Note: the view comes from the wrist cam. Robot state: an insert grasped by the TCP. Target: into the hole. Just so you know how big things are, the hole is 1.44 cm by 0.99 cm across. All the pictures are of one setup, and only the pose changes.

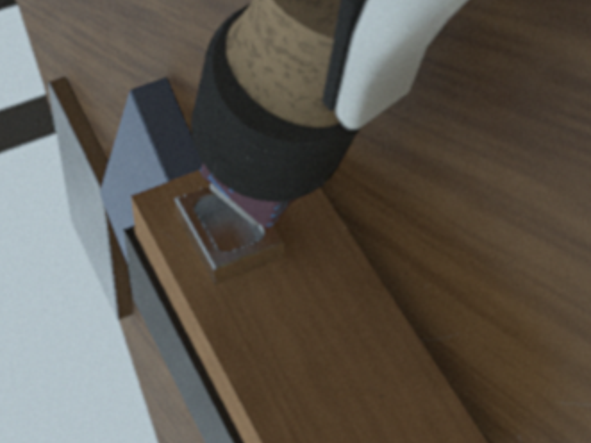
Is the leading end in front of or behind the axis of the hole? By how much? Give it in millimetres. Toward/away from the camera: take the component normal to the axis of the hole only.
in front, 3.2 mm
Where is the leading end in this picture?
x=244, y=193
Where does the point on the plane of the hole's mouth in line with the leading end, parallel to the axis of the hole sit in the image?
x=245, y=231
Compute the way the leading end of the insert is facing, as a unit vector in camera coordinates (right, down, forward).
[-0.11, 0.33, 0.94]

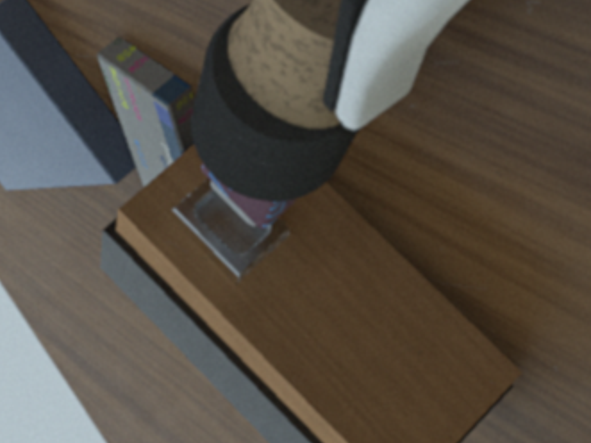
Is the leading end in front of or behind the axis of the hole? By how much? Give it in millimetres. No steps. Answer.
in front, 0.2 mm
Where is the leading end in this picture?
x=244, y=193
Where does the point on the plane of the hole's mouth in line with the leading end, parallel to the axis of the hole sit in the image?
x=234, y=220
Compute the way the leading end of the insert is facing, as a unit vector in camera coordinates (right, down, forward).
[-0.11, 0.33, 0.94]

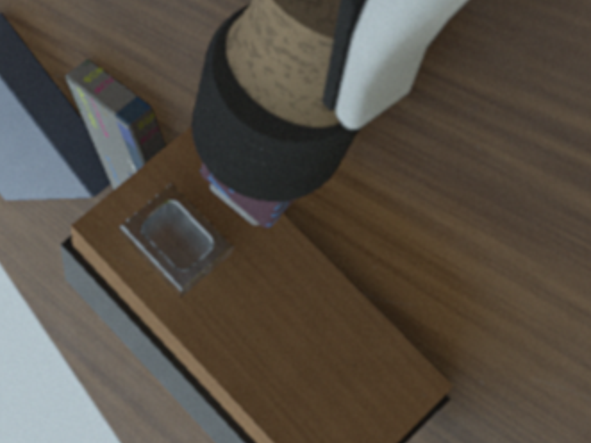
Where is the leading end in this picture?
x=244, y=193
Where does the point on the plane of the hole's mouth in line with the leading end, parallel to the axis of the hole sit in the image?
x=231, y=242
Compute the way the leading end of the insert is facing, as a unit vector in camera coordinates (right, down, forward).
[-0.11, 0.33, 0.94]

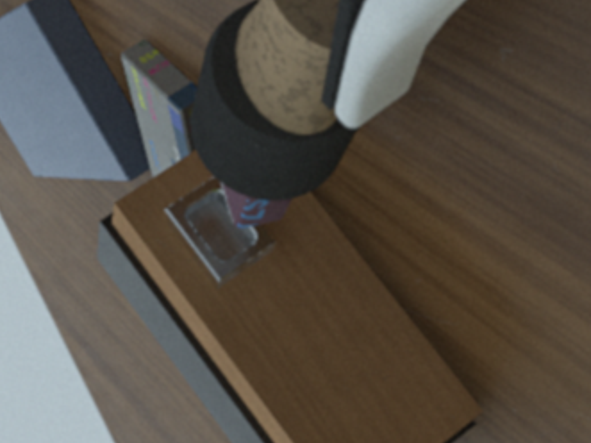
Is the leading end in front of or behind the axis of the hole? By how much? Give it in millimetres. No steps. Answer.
in front, 1.0 mm
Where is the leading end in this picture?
x=244, y=192
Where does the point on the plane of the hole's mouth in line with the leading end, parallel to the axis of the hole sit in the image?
x=229, y=232
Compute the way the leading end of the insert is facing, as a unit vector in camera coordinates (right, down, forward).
[-0.11, 0.33, 0.94]

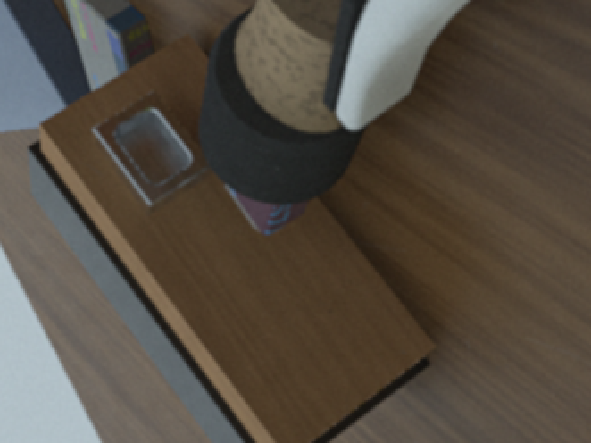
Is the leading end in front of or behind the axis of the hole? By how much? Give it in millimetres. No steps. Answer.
in front, 6.1 mm
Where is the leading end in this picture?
x=257, y=199
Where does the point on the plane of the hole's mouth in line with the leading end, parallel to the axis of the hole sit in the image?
x=255, y=204
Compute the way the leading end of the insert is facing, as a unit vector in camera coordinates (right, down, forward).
[-0.07, 0.35, 0.93]

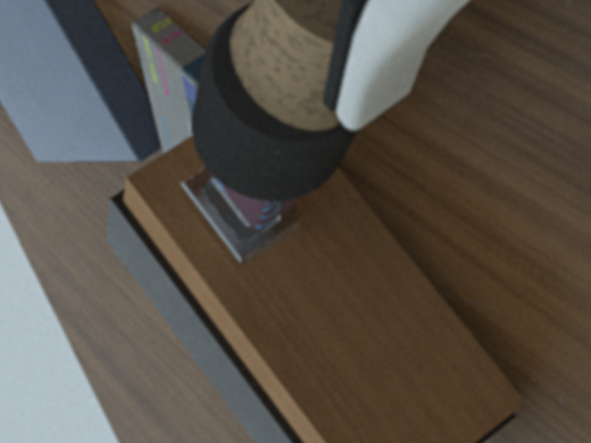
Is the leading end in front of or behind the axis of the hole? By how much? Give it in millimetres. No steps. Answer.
0.0 mm
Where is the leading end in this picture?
x=244, y=193
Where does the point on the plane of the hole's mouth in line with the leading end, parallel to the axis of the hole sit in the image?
x=241, y=201
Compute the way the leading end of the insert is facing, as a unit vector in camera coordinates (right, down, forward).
[-0.11, 0.33, 0.94]

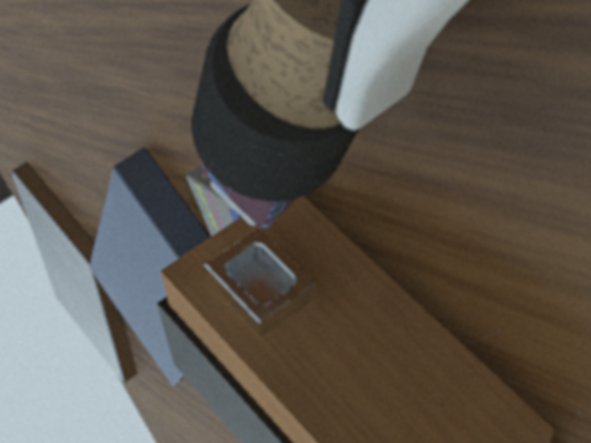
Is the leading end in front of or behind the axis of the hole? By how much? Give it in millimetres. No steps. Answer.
in front, 2.6 mm
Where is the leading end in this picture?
x=244, y=193
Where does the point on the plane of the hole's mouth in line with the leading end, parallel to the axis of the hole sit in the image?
x=258, y=283
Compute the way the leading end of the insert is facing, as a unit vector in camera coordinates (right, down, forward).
[-0.11, 0.33, 0.94]

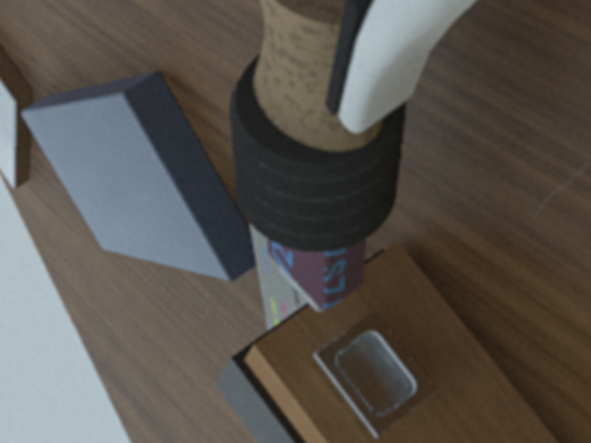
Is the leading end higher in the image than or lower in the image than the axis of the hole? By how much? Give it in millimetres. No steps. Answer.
higher, 15.3 mm
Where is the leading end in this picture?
x=314, y=281
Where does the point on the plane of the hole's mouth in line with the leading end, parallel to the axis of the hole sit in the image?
x=305, y=294
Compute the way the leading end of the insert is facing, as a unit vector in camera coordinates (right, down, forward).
[0.06, 0.55, 0.83]
